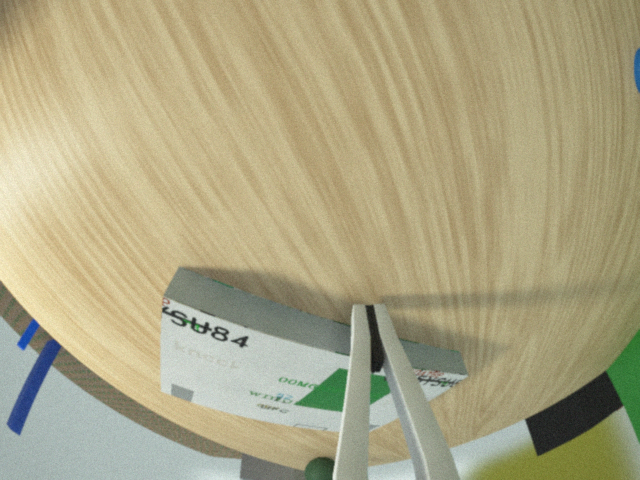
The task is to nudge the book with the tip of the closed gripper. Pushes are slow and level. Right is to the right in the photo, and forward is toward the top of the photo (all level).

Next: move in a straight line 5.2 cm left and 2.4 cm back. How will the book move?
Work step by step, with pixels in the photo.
The push goes from [367, 311] to [274, 338].
In the photo, it goes mostly left.
The center of mass is at [303, 386]. Projected to the push's height, it's at [303, 381].
The push's line passes above the center of mass.
Pushing left, above the center of mass, turns it counterclockwise.
Answer: It slides, and turns counterclockwise by about 15° (seen from above).
